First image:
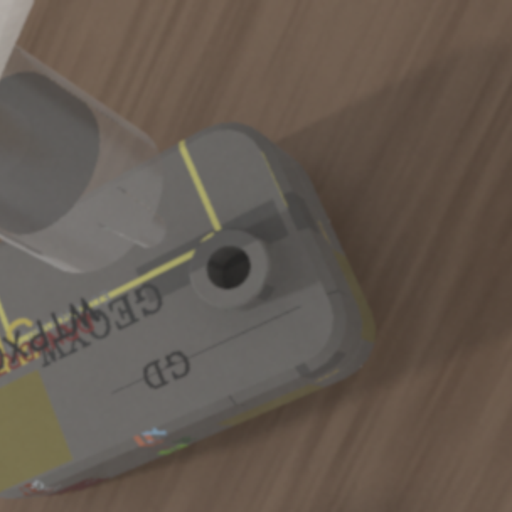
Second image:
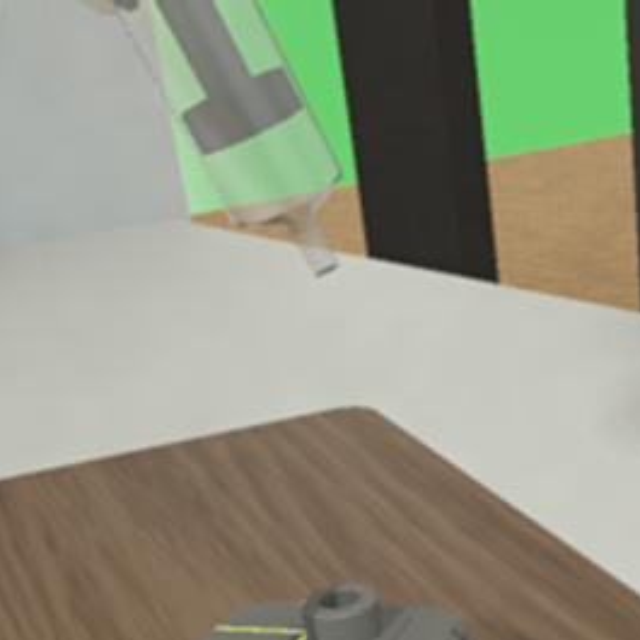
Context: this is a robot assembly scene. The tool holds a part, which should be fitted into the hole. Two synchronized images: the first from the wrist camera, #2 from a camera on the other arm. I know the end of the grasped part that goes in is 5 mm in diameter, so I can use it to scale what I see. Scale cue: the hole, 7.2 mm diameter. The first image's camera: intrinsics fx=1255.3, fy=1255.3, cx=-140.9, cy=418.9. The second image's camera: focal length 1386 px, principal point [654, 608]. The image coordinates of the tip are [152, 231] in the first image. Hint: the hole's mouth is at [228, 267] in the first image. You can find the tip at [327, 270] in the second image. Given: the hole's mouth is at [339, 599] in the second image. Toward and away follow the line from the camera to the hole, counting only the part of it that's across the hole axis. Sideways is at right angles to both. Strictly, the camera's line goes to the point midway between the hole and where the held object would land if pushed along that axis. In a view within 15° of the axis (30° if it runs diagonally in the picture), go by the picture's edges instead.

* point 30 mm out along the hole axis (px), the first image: [167, 242]
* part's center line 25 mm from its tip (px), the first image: [25, 156]
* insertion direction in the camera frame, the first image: [0.54, 0.02, 0.84]
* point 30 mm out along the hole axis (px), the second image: [311, 431]
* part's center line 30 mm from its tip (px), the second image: [226, 81]
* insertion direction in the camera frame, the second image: [0.05, 0.90, 0.44]
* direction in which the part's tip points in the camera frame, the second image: [0.37, 0.79, 0.49]
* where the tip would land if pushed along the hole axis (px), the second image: [376, 588]
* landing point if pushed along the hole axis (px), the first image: [267, 281]

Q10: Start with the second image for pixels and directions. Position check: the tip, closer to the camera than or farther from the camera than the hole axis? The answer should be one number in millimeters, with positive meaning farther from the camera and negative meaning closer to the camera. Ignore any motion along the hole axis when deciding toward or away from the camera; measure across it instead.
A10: +2

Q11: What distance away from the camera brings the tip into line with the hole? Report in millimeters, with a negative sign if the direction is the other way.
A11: -2

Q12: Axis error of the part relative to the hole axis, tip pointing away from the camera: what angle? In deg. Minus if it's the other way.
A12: 0
